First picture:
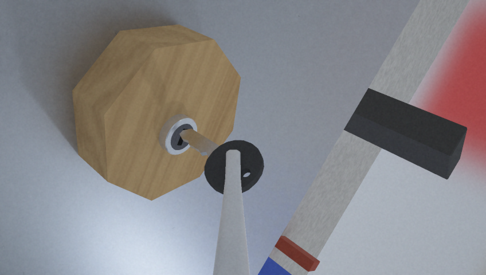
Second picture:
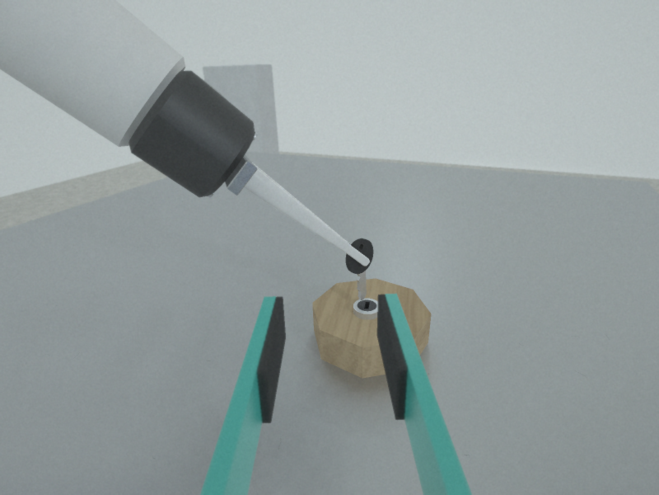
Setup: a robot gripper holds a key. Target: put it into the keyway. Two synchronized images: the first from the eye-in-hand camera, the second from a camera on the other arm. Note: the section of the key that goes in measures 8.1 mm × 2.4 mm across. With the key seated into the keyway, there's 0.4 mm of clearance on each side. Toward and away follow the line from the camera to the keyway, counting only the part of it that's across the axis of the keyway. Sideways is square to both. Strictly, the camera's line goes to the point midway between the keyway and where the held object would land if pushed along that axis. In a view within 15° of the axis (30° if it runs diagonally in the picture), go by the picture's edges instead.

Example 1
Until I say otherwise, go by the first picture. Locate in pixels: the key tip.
(182, 133)
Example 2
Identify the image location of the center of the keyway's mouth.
(182, 137)
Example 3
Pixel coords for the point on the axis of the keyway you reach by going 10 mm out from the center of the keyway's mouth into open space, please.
(196, 146)
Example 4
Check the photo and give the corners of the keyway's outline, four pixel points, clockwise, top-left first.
(183, 128), (187, 129), (181, 145), (176, 145)
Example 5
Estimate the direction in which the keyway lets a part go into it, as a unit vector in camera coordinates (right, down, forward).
[-0.73, -0.43, 0.52]
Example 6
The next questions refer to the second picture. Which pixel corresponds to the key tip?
(361, 299)
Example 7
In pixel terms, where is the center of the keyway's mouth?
(367, 305)
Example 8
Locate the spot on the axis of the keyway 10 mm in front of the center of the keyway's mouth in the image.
(367, 293)
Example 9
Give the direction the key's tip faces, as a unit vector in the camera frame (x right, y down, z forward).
[0.07, 0.92, 0.39]
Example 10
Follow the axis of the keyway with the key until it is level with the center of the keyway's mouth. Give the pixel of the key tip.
(361, 302)
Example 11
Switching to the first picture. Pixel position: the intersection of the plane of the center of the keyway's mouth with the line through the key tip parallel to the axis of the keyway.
(178, 130)
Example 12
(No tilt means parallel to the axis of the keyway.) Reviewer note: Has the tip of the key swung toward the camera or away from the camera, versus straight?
The tip has swung 3° away from the camera.
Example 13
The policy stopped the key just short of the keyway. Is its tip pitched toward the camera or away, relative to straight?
Its tip is pitched away from the camera.
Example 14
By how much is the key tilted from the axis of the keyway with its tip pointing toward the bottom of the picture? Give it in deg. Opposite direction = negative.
1
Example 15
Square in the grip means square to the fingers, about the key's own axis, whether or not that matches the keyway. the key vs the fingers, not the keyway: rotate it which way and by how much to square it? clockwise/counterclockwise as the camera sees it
clockwise, 24°
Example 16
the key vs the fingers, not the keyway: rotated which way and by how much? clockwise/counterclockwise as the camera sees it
counterclockwise, 24°
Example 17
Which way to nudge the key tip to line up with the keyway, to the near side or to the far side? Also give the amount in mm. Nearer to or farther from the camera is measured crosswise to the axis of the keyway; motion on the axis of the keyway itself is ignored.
far side, 5.0 mm
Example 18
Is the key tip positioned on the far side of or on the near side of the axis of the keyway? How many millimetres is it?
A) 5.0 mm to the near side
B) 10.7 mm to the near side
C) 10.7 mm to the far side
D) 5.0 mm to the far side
A
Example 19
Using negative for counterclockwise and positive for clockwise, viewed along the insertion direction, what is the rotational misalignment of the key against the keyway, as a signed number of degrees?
+36°
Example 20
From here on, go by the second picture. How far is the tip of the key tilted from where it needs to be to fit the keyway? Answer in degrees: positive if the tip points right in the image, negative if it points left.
+3°
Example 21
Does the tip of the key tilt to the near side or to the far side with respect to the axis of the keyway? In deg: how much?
near side, 2°
